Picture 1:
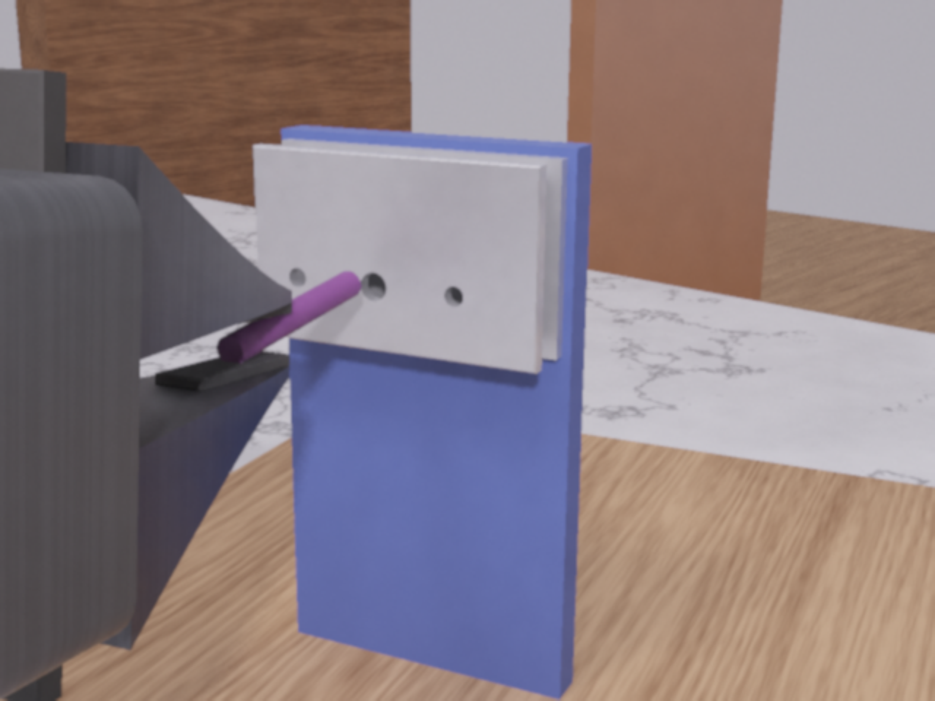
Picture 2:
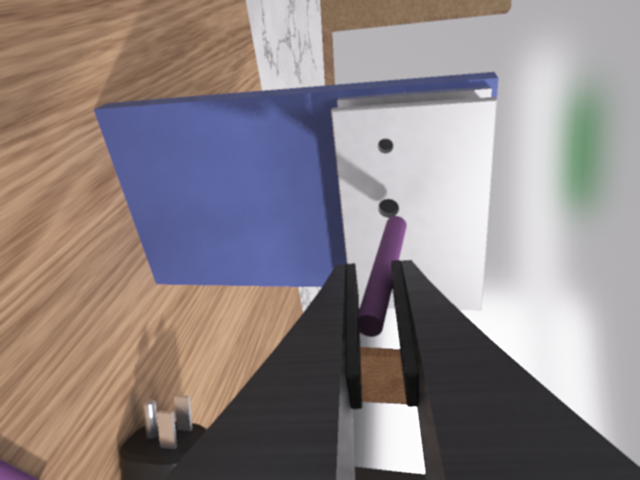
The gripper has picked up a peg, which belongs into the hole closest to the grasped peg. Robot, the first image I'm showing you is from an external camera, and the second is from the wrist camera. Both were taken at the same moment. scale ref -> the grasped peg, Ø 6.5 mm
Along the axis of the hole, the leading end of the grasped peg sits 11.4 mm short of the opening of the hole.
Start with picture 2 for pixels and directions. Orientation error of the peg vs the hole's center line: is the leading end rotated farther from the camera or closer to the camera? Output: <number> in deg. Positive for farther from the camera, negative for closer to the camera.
-1

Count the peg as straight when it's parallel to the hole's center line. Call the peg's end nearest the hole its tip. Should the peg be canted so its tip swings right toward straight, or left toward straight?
Left

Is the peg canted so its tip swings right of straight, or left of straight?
Right

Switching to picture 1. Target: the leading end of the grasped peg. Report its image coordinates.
(349, 283)

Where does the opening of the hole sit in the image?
(373, 286)

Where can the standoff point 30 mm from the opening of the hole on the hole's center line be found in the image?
(305, 314)

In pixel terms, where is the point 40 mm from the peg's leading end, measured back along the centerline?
(250, 339)

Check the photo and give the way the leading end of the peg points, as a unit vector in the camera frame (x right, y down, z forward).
[0.43, -0.33, 0.84]

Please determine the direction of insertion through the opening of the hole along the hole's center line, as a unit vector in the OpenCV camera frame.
[0.43, -0.25, 0.87]

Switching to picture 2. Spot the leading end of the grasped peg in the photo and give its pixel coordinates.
(396, 225)

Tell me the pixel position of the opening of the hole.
(388, 208)

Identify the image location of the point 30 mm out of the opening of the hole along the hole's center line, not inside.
(382, 257)

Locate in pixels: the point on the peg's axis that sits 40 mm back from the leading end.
(374, 305)

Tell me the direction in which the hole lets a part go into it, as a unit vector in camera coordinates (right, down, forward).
[0.18, -0.51, 0.84]

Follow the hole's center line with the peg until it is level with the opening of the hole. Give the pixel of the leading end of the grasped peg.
(397, 208)

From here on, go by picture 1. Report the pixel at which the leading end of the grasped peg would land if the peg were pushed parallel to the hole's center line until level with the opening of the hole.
(373, 274)
